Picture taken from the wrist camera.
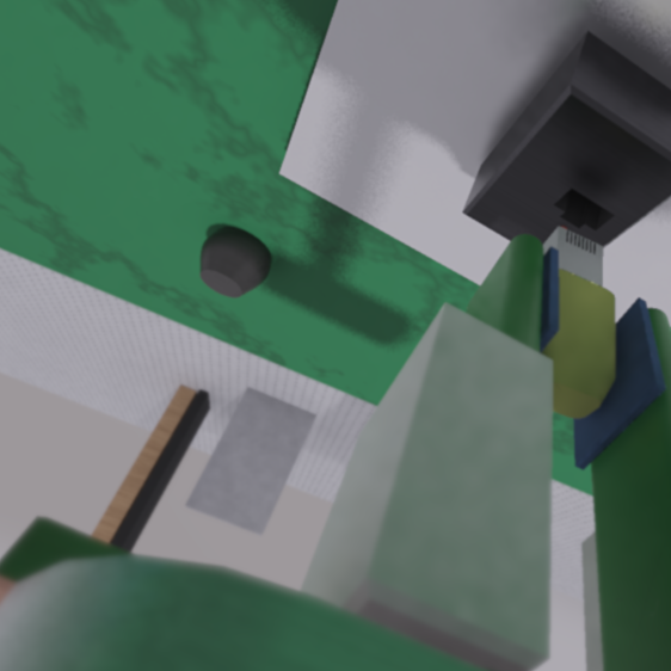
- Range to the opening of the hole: 15.3 cm
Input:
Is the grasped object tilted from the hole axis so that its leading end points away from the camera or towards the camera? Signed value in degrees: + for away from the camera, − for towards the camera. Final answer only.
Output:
6
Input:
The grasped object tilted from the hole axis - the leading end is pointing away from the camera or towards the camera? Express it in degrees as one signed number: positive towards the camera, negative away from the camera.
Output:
-6
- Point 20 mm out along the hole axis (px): [566, 276]
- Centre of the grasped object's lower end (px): [573, 244]
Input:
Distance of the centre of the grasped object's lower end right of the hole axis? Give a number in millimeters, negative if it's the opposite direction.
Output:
-0.3
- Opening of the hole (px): [583, 210]
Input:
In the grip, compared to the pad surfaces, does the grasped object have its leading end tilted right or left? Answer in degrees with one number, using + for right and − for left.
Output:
-7
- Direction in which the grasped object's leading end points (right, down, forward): [0.15, -0.79, 0.60]
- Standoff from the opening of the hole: 10.3 mm
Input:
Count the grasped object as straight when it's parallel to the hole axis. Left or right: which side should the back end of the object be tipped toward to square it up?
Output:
Left
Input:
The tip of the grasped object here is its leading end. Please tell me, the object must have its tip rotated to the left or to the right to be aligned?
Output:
To the right.
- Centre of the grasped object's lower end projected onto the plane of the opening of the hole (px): [582, 211]
